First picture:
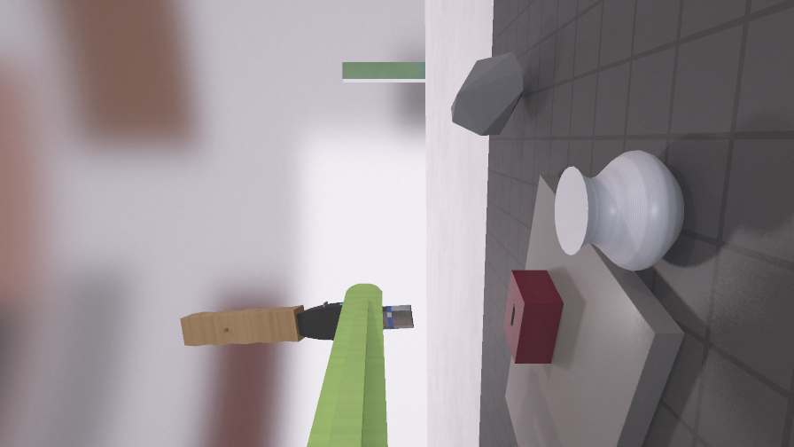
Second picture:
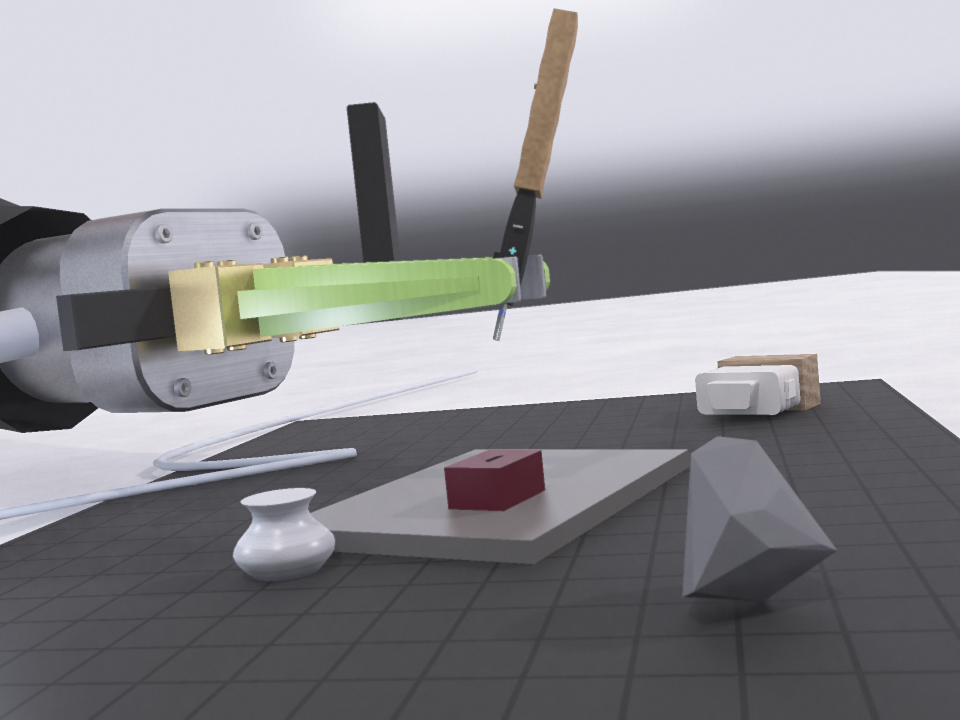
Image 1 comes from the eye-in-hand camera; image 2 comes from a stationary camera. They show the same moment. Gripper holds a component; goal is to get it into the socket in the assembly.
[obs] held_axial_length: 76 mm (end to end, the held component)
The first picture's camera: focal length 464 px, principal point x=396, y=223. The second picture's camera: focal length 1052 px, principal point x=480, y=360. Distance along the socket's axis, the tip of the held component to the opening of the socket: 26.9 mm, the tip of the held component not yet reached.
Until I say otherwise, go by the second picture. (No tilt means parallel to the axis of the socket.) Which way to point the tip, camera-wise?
Away from the camera.
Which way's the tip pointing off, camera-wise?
Toward the camera.
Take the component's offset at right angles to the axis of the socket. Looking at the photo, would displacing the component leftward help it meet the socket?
Yes
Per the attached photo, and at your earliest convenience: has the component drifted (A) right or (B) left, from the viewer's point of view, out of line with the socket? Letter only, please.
A
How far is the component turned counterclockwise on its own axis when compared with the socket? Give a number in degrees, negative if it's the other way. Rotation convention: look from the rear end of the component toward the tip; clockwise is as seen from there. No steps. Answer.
+23.8
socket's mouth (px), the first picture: x=513, y=316
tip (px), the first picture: x=411, y=316
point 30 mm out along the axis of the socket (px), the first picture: x=401, y=316
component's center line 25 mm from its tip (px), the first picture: x=329, y=321
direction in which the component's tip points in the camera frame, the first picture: [0.95, -0.11, -0.30]
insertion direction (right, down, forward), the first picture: [1.00, 0.00, 0.00]
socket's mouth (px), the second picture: x=493, y=458
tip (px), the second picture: x=495, y=340
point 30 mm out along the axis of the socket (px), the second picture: x=480, y=328
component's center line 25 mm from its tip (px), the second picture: x=519, y=232
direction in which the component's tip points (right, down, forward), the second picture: [-0.21, 0.98, -0.02]
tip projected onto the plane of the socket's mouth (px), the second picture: x=507, y=456
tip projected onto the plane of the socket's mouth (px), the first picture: x=510, y=316
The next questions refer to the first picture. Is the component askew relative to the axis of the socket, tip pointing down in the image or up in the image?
up
